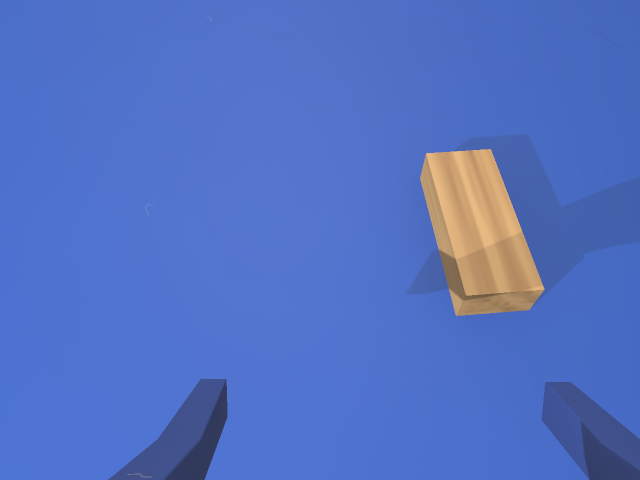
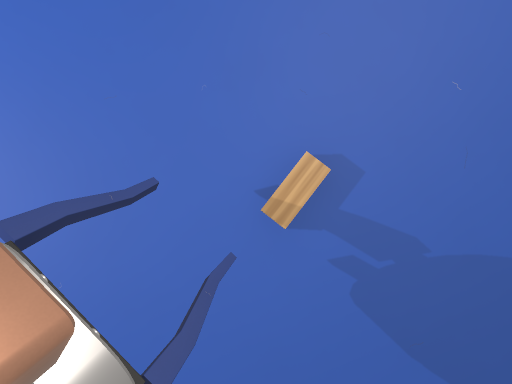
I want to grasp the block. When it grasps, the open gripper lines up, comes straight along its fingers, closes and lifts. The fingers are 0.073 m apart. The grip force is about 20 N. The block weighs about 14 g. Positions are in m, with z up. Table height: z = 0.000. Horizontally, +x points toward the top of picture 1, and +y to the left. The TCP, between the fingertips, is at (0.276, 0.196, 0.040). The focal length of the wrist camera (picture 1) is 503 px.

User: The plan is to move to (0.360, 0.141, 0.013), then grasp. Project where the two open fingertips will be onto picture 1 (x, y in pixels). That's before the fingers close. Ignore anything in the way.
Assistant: (411, 192) and (608, 193)

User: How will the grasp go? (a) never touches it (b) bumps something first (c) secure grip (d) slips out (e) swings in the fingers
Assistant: c

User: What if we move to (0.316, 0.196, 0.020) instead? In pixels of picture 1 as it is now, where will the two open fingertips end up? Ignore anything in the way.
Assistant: (250, 287) and (487, 289)

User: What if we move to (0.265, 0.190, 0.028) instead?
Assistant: (256, 458) and (562, 461)
